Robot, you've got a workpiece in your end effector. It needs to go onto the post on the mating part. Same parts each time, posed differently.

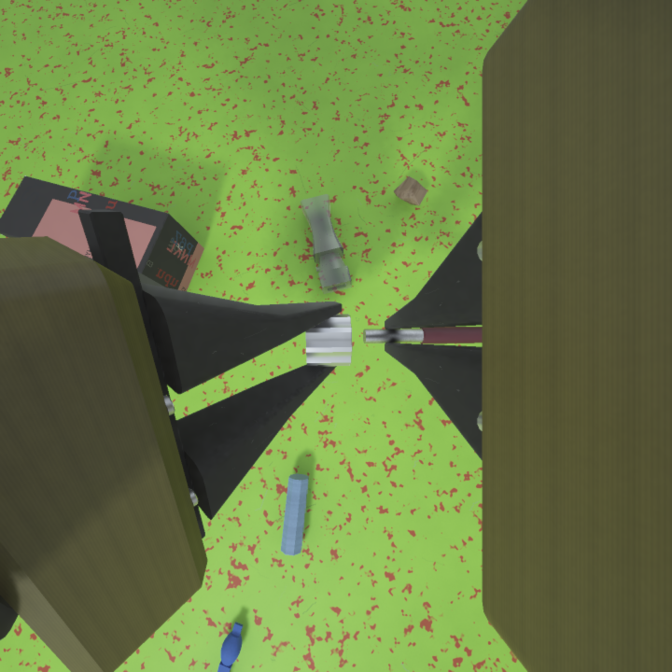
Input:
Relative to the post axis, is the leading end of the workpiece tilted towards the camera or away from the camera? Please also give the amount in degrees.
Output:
towards, 5°

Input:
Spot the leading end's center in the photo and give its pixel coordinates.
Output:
(349, 339)

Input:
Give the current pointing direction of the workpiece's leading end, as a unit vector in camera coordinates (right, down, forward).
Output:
[1.00, -0.01, 0.04]

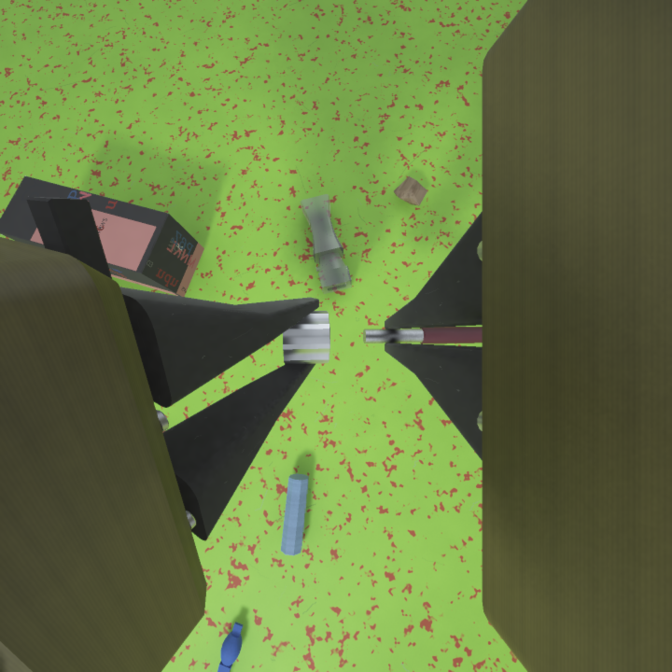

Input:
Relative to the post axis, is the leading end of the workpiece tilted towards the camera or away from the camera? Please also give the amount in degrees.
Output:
0°

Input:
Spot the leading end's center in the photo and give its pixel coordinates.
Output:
(327, 336)

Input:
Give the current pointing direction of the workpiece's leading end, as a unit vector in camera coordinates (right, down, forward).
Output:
[0.99, -0.01, 0.13]

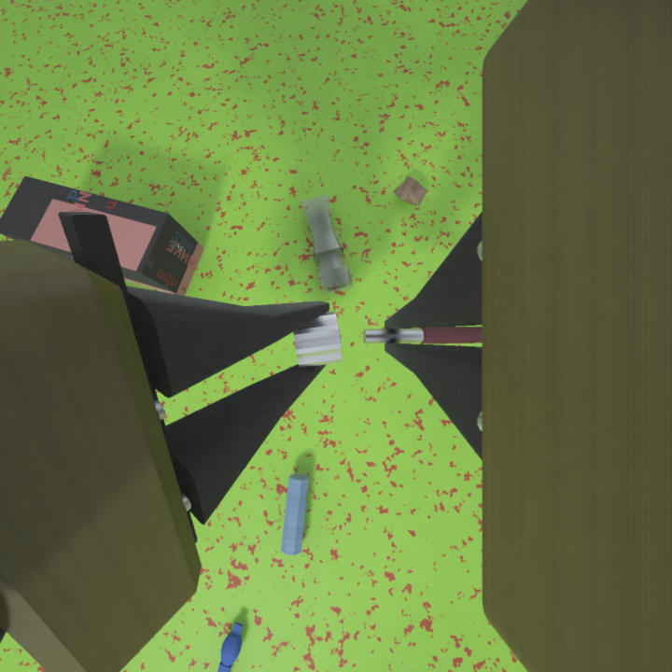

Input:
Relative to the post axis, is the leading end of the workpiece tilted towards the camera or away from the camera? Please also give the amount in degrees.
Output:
towards, 3°

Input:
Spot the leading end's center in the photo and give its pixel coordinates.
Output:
(338, 336)

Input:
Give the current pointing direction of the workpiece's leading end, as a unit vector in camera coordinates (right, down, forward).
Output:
[0.99, -0.14, 0.08]

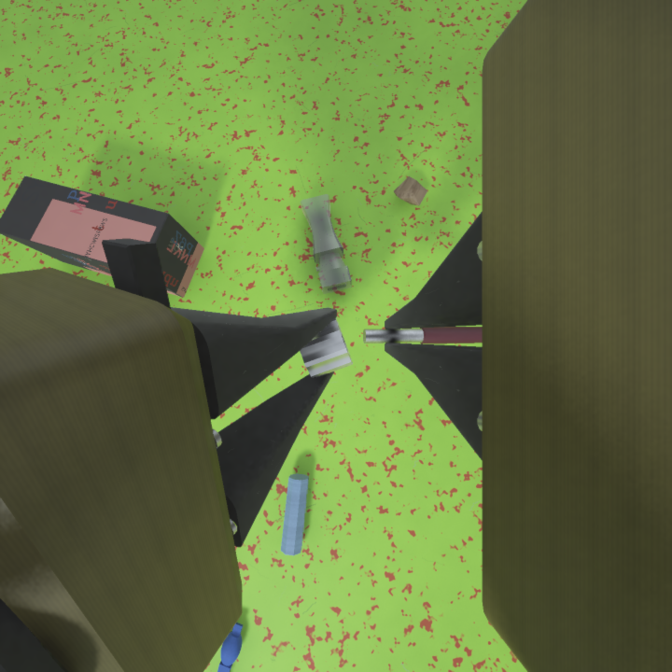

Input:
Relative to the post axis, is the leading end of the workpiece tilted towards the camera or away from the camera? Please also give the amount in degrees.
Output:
towards, 10°

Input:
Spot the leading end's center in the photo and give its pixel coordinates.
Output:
(344, 340)

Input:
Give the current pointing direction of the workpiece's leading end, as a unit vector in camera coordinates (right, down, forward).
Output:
[0.94, -0.35, -0.04]

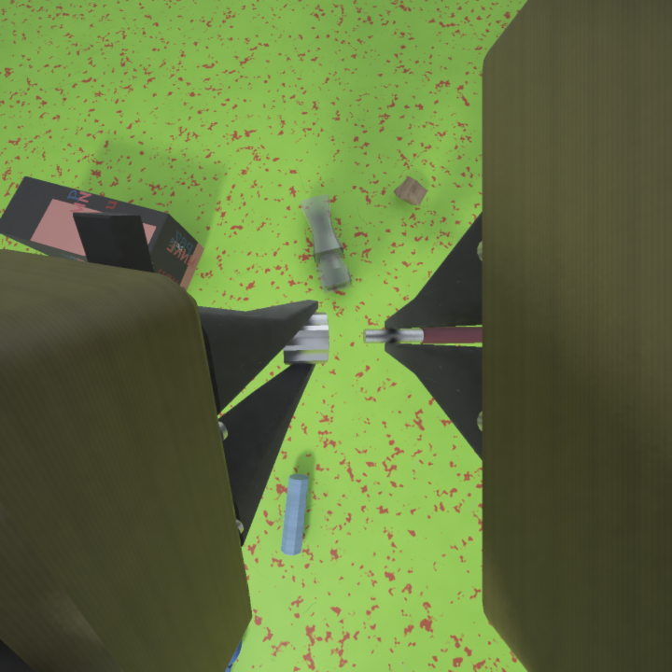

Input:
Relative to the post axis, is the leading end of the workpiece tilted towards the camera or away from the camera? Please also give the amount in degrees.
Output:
away, 1°

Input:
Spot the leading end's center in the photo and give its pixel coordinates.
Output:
(326, 337)

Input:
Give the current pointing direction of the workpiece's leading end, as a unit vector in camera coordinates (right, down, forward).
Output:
[0.99, -0.02, 0.14]

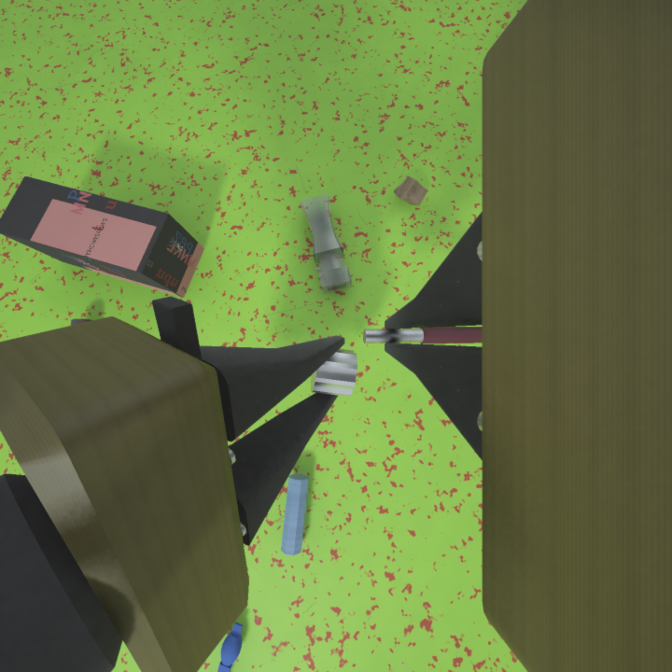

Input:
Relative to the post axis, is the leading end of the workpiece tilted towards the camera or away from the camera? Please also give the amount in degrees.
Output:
away, 3°

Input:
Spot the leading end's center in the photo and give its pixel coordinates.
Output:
(351, 373)

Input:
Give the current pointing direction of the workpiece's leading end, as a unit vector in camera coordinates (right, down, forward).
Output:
[0.98, 0.15, 0.16]

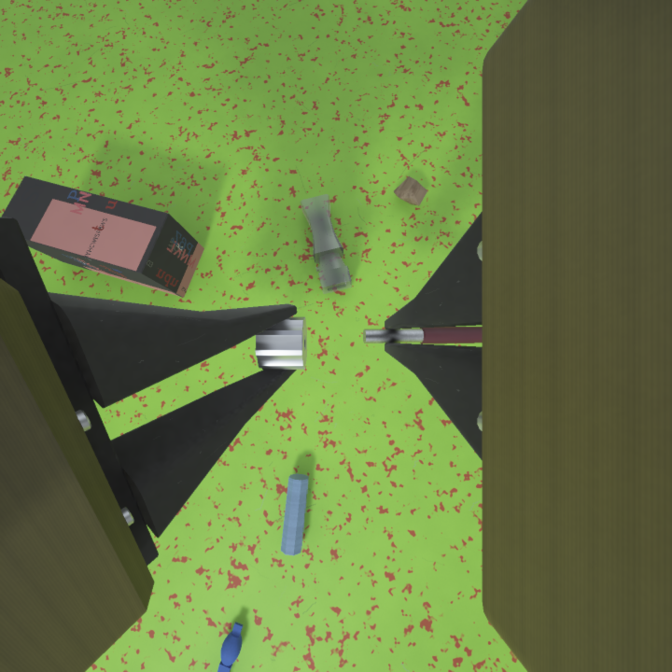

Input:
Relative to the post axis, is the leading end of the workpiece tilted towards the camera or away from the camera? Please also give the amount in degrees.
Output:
towards, 6°

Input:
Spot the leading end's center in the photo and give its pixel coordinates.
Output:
(305, 343)

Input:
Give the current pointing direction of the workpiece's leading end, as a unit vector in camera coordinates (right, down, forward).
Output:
[1.00, 0.00, 0.02]

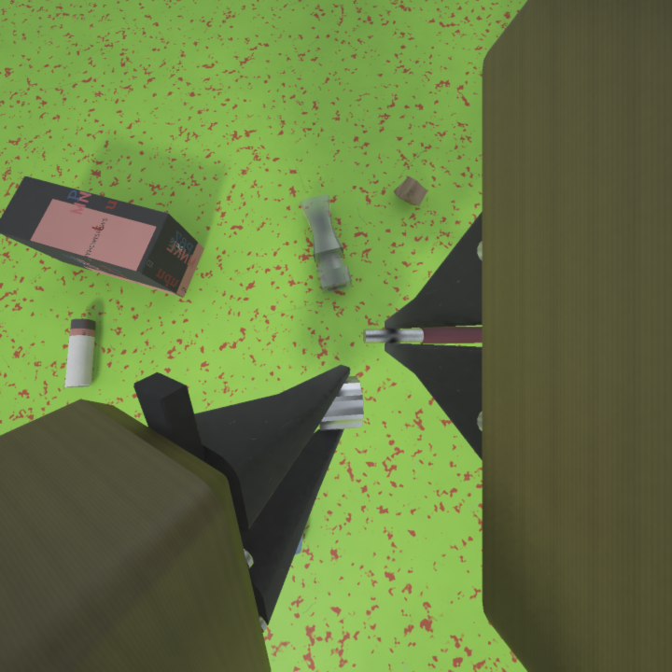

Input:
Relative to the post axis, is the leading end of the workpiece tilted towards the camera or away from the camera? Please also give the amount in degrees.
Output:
towards, 1°

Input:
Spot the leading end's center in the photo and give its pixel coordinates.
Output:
(358, 401)

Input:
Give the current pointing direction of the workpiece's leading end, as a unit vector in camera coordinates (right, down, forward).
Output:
[0.99, -0.04, 0.11]
